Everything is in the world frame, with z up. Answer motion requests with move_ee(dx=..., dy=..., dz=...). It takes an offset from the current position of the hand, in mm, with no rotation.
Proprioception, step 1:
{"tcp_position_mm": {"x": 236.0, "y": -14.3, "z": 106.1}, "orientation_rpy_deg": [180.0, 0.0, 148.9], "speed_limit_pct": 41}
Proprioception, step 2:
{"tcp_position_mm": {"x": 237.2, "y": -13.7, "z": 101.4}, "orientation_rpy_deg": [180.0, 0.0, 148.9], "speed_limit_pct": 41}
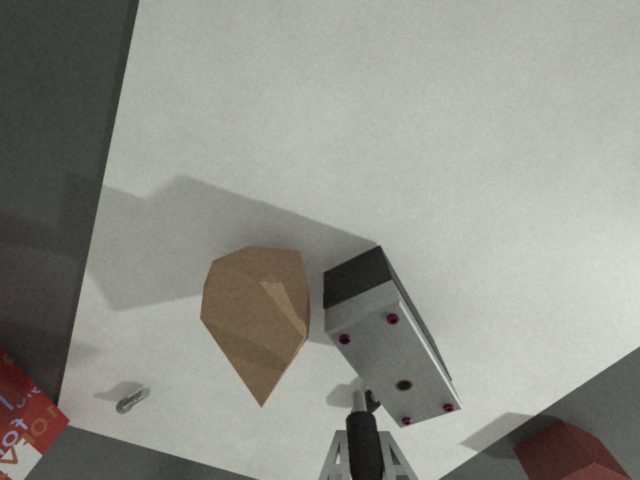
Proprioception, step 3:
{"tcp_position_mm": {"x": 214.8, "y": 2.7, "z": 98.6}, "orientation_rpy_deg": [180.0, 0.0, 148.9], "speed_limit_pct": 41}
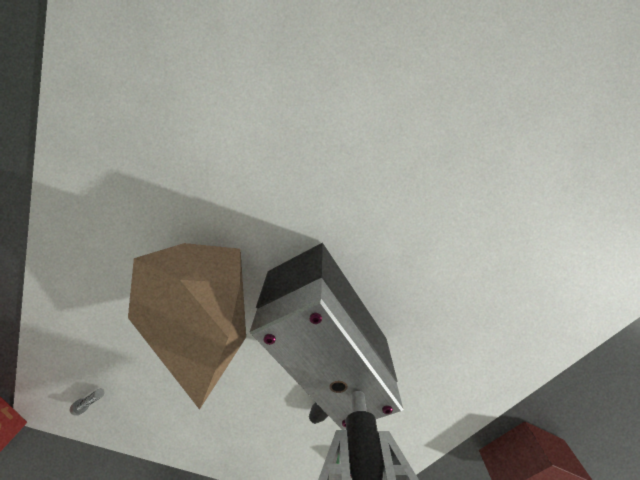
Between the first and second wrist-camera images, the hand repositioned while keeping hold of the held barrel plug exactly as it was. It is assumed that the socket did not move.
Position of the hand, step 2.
{"x": 237.2, "y": -13.7, "z": 101.4}
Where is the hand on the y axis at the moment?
2.7
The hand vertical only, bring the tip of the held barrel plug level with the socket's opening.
move_ee(dx=0.0, dy=0.0, dz=-0.2)
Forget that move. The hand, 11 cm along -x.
move_ee(dx=-110.0, dy=0.0, dz=0.0)
